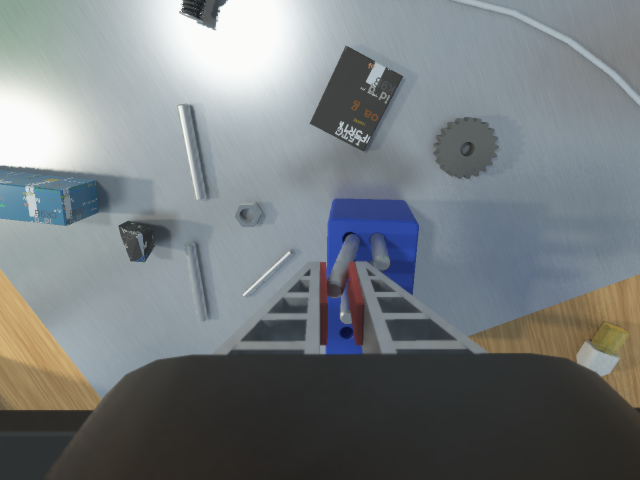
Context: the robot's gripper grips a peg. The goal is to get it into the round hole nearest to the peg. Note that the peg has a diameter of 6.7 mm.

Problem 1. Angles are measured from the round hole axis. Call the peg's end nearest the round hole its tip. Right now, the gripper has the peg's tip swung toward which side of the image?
Right

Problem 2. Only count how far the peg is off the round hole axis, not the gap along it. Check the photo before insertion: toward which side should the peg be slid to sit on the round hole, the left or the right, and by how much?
The left, 1.2 mm

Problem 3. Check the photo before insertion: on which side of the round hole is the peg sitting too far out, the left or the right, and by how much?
The right, 1.2 mm

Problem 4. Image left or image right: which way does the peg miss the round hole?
Image right
